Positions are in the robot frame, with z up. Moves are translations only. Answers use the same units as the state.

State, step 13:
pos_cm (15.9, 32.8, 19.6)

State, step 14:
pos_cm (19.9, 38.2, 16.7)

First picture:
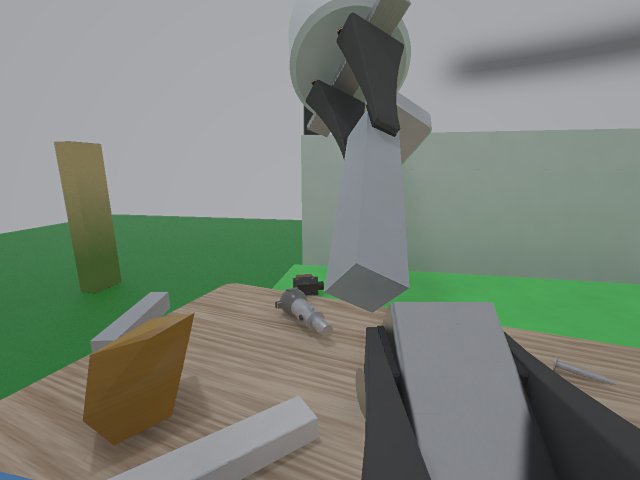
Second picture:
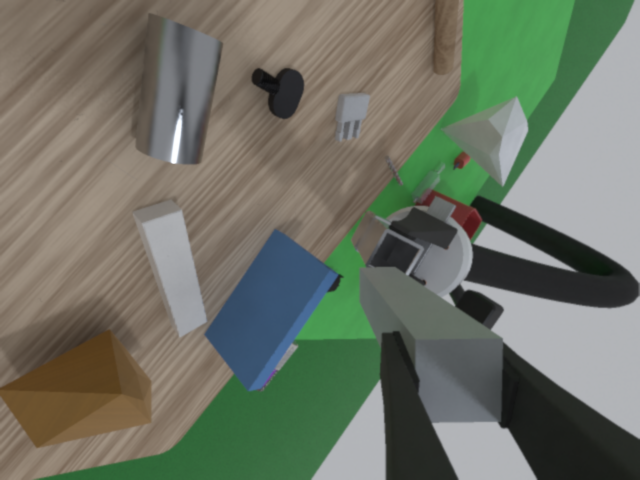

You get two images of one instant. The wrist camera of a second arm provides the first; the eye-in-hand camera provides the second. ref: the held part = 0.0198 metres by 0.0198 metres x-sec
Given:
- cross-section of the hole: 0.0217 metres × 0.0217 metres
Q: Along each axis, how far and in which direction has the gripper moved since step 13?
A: (4.0, 5.4, -2.9)
